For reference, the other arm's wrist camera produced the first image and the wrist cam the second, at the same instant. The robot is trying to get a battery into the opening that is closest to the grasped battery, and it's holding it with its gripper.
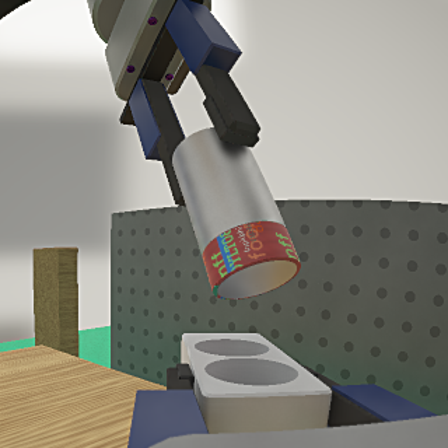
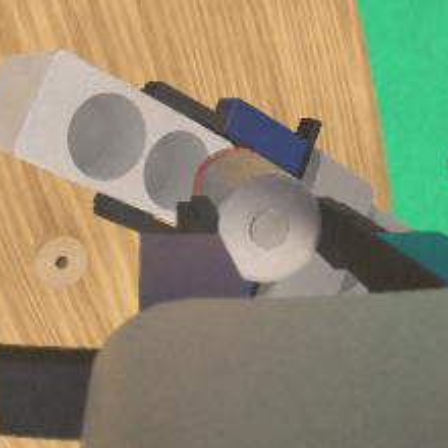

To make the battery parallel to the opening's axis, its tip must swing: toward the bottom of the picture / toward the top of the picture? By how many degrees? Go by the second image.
8° down
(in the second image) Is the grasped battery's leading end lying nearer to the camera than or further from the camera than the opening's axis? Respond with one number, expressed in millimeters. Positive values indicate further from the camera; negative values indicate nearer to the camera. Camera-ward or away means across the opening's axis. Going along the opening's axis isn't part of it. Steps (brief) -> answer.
The second image: tip at [233, 188], opening at [178, 171]
The first image: tip at [257, 281], opening at [251, 370]
Let g be the gap along the axis, d the offset away from the second image's camera, and s the offset downward in the second image
s ≈ 1.0 mm
In the second image it looks 22.9 mm out along the axis: 0.59 g + 0.81 d = 22.9
In the first image it looks 31.3 mm out along the axis: 0.96 g - 0.26 d - 0.11 s = 31.3
Solving: g = 33.7 mm, d = 3.7 mm
Final answer: 3.7
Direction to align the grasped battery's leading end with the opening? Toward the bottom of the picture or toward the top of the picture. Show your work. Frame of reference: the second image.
Tip at [233, 188], opening at [178, 171]
Gap along the axis ≈ 33.7 mm
Pushed straight in, it lands at [184, 175]
Its miss has a component of 2.3 px toward the bottom of the picture
Scale that way ≈ 2.28 px/mm
Offset = 2.3 / 2.28 = 1.0 mm
Final answer: up
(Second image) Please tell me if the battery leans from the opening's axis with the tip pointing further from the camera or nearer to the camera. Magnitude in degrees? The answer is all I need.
30° further
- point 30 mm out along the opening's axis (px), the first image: [255, 290]
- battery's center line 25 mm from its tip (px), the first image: [236, 222]
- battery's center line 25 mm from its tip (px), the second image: [245, 202]
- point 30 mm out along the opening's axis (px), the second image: [221, 182]
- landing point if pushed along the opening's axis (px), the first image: [253, 373]
